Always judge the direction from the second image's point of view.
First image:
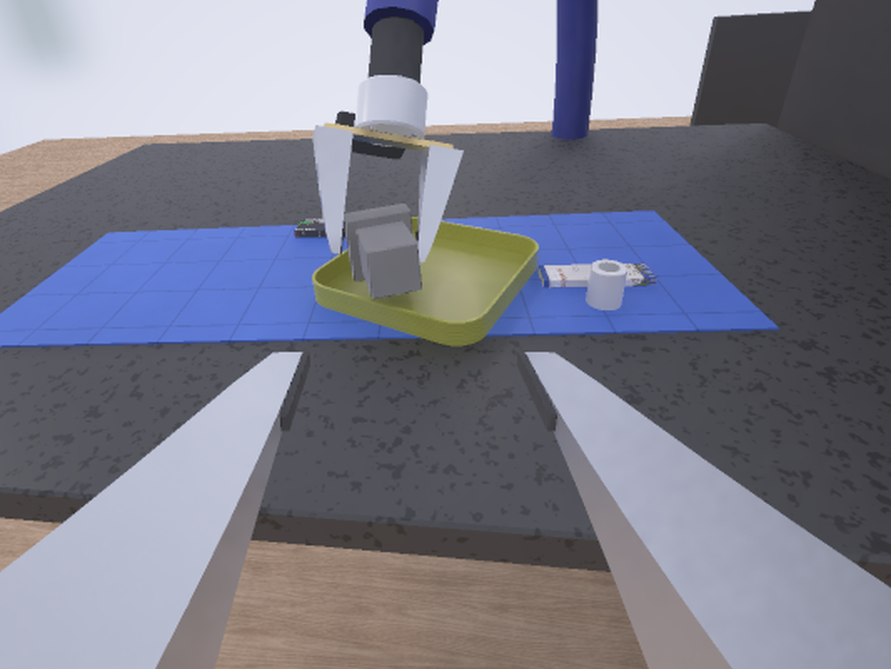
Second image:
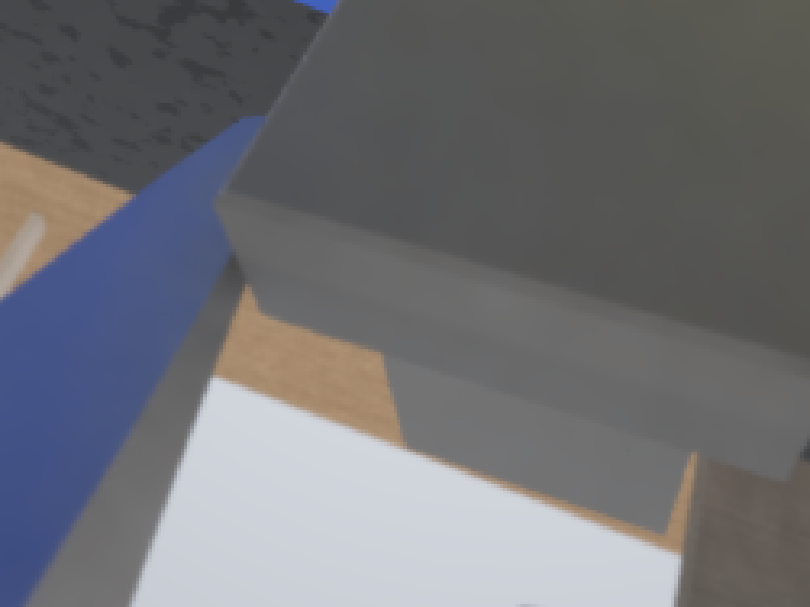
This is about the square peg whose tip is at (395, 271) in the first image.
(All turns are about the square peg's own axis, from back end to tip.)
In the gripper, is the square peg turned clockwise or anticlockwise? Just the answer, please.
clockwise

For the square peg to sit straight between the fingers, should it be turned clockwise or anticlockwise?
anticlockwise
